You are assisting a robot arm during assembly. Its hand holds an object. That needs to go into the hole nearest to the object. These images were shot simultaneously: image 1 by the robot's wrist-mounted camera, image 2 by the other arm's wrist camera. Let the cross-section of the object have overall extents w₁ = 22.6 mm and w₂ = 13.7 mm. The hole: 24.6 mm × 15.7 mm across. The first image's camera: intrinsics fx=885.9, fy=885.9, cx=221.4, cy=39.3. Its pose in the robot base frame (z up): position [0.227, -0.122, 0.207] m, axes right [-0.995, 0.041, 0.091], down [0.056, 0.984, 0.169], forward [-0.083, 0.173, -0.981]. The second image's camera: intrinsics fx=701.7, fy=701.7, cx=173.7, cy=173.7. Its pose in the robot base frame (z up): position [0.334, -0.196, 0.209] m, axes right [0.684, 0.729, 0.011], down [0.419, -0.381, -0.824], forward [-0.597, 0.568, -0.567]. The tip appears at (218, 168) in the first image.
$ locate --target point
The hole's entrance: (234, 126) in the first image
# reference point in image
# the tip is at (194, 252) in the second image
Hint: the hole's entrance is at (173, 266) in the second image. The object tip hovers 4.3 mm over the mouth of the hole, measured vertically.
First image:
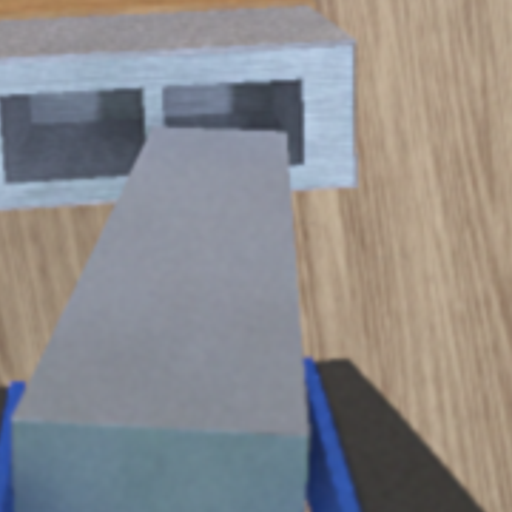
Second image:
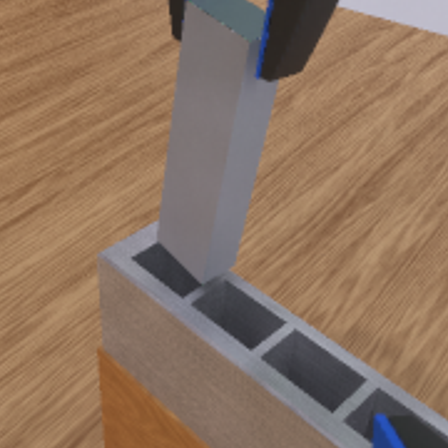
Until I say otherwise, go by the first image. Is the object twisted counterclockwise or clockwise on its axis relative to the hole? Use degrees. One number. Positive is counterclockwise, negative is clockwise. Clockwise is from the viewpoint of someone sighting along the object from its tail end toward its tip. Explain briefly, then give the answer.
Across its tip, its midline runs from (152, 165) to (284, 170)
Matched to the hole, that would run from (152, 169) to (284, 166)
So it's rolled about 4° clockwise
Answer: -4
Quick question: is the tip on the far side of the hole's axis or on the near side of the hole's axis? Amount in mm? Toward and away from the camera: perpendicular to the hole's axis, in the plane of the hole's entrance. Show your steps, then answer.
The first image: tip at (218, 168), hole at (234, 126)
The second image: tip at (194, 252), hole at (173, 266)
Let g be the gap along the axis, d the offset away from the first image's camera, and s the offset to the right in the first image
s ≈ -4.9 mm
In the first image it looks 5.6 mm out along the axis: 0.28 g + 0.96 d + 0.05 s = 5.6
In the second image it looks 4.3 mm out along the axis: 0.74 g + 0.58 d + 0.34 s = 4.3
Solving: g = 4.3 mm, d = 4.8 mm
Answer: 4.8 mm to the far side
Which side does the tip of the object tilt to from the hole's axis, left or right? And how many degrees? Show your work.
Tip at (218, 168)
50 mm back along its center line: (194, 303)
If it were straight, that would be at (256, 303)
The difference has a component of 59.2 px left
At about 8.73 px/mm, that's 59.2 / 8.73 = 6.8 mm
Its tail end leans asin(6.8 / 50) = 8° that way, so its tip points right
Answer: 8° right
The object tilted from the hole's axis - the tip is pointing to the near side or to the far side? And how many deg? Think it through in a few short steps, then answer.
Tip at (218, 168)
50 mm back along its center line: (194, 303)
If it were straight, that would be at (256, 303)
The difference has a component of 18.4 px to the near side
At about 8.09 px/mm, that's 18.4 / 8.09 = 2.3 mm
Its tail end leans asin(2.3 / 50) = 3° that way, so its tip points to the far side
Answer: 3° to the far side
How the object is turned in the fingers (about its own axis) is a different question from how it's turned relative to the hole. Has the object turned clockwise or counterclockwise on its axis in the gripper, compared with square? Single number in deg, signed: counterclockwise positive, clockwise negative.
-4
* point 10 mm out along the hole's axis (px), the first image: (240, 142)
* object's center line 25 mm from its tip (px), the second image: (205, 194)
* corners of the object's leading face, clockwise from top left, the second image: (156, 239), (188, 223), (234, 266), (201, 285)
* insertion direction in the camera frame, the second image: [-0.01, 0.82, 0.57]
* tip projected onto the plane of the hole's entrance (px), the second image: (194, 263)
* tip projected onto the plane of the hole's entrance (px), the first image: (216, 160)
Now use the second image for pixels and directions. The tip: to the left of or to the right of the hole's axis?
right
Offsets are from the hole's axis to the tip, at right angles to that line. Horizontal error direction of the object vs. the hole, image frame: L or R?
R
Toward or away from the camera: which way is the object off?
Away from the camera
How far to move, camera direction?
1.8 mm toward the camera.
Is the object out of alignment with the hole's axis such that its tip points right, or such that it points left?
left
